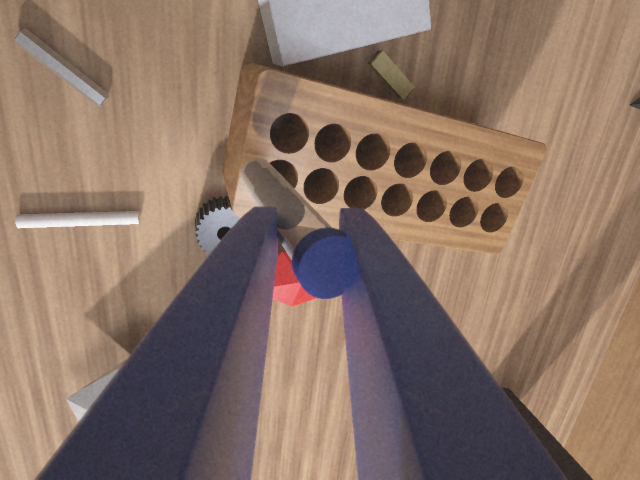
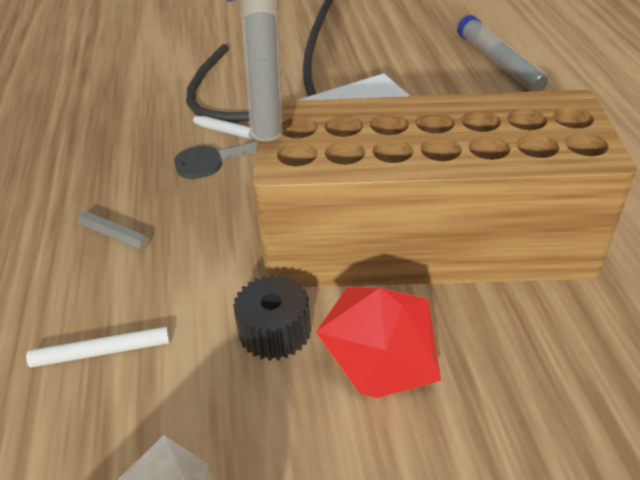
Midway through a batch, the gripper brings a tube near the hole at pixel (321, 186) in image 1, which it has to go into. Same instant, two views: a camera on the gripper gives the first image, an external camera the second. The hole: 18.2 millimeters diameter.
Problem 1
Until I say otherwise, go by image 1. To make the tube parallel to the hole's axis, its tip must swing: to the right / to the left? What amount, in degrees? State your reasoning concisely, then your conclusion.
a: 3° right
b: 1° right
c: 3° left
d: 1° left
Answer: Tip at (256, 173)
50 mm back along its center line: (285, 210)
If it were straight, that would be at (278, 213)
The difference has a component of 7.8 px to the right
At about 2.95 px/mm, that's 7.8 / 2.95 = 2.6 mm
Its tail end leans asin(2.6 / 50) = 3° that way, so its tip points to the left
So: a
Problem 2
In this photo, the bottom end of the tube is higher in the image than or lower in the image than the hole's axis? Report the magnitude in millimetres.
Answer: higher, 11.7 mm
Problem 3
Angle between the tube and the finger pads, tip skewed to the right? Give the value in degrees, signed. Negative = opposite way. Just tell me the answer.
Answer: -18
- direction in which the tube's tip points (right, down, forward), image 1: [-0.32, -0.38, 0.87]
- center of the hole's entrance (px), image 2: (345, 152)
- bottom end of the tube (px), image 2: (266, 133)
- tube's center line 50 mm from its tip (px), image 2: (260, 23)
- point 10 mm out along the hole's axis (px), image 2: (344, 133)
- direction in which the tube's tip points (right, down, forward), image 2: [0.00, 0.75, 0.67]
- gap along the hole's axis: 9.4 mm
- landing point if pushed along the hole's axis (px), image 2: (268, 151)
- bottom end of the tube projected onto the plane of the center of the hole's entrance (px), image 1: (253, 167)
